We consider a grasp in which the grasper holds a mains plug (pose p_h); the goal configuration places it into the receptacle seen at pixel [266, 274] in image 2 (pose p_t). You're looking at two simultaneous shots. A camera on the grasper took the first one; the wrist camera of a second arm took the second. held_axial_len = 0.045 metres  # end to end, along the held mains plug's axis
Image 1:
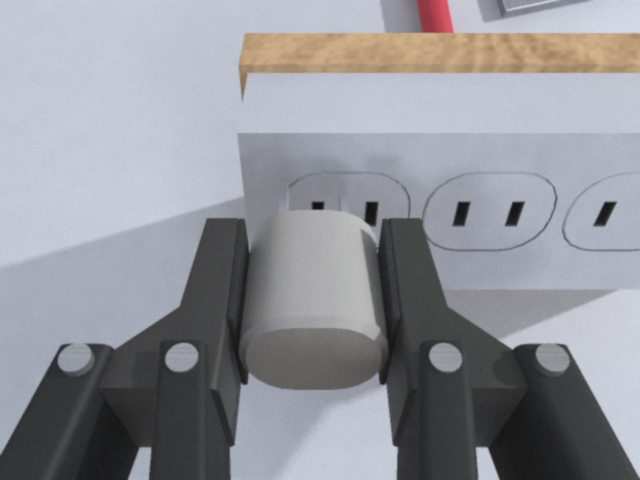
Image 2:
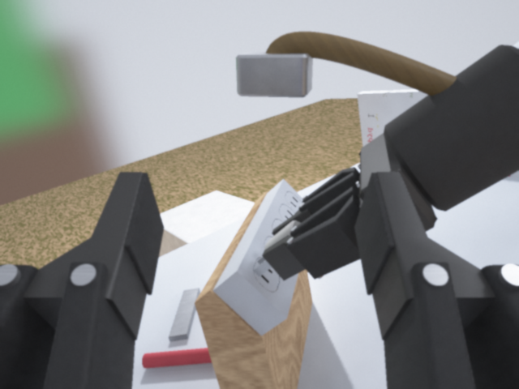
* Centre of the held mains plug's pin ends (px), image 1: x=313, y=189
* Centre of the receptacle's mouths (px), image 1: x=344, y=214
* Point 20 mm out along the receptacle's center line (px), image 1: x=348, y=275
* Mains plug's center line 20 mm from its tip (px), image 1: x=313, y=253
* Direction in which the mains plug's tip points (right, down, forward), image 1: [0.00, -0.70, 0.71]
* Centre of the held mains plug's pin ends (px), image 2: x=258, y=268
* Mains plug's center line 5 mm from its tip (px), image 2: x=262, y=265
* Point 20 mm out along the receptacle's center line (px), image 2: x=285, y=259
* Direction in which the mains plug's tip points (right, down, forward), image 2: [-0.67, 0.61, 0.43]
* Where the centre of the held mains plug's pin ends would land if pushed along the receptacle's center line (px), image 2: x=255, y=270
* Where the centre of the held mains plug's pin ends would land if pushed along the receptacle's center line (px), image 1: x=313, y=181

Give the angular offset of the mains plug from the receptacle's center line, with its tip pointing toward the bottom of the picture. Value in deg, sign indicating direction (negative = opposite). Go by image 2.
0

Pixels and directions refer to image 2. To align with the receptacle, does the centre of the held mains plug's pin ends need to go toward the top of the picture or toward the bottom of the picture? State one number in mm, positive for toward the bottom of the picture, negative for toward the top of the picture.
7.1

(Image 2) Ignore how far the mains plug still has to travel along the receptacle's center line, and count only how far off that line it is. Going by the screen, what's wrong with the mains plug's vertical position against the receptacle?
It's high

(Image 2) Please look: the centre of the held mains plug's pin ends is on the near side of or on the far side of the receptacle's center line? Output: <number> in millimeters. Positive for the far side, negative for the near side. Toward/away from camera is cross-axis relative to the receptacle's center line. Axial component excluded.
-9.8

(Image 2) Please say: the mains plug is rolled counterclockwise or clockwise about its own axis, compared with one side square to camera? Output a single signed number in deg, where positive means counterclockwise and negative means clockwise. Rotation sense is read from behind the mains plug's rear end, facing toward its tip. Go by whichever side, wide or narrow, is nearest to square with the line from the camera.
16
